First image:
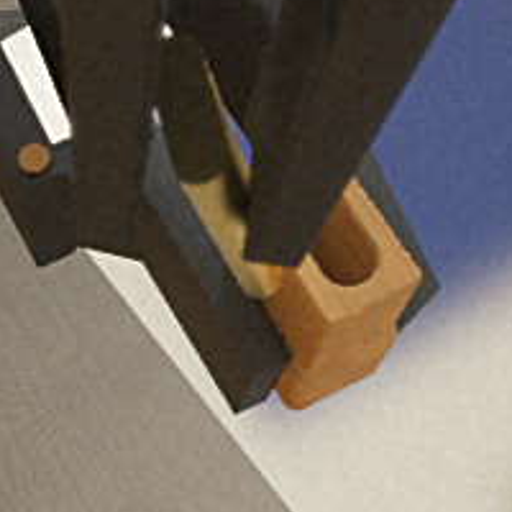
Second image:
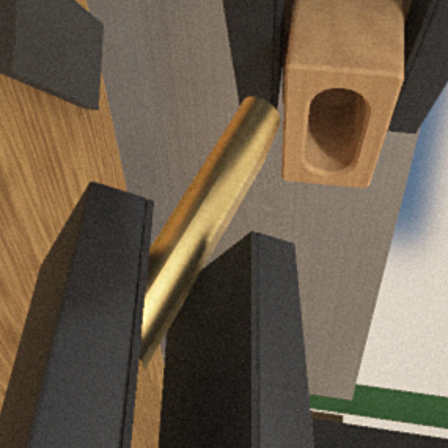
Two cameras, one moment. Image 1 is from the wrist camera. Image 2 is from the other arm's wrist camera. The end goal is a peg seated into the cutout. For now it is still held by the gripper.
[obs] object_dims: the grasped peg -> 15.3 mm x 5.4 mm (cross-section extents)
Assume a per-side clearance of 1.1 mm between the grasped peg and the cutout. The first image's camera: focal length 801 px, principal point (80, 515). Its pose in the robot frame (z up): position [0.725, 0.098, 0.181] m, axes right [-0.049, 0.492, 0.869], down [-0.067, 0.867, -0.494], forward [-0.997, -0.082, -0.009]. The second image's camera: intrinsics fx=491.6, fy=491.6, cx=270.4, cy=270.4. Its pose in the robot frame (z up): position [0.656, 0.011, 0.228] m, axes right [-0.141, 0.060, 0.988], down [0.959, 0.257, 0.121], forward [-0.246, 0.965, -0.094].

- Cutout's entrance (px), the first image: (329, 230)
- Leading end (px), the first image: (250, 242)
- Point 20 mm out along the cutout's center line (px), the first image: (367, 124)
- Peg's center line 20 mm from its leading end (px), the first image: (217, 173)
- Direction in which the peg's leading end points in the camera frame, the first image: [0.37, 0.05, 0.93]
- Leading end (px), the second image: (253, 135)
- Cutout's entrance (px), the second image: (333, 137)
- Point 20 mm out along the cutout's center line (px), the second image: (323, 266)
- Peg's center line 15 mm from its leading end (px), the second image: (200, 223)
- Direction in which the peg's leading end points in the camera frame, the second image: [0.43, -0.83, 0.35]
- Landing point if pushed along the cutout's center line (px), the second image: (256, 119)
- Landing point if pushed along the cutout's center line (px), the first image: (248, 253)

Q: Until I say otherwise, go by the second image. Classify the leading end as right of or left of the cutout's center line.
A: Left

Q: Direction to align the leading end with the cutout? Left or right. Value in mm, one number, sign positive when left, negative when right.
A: -10.9

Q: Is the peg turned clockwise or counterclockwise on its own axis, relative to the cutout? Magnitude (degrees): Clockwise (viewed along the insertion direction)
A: 14 deg clockwise

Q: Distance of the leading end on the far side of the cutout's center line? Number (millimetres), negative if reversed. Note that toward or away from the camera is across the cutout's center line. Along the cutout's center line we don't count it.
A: -1.9

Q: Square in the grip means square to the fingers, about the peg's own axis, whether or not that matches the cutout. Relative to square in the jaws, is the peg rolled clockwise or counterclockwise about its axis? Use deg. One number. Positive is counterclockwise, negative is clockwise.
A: +23
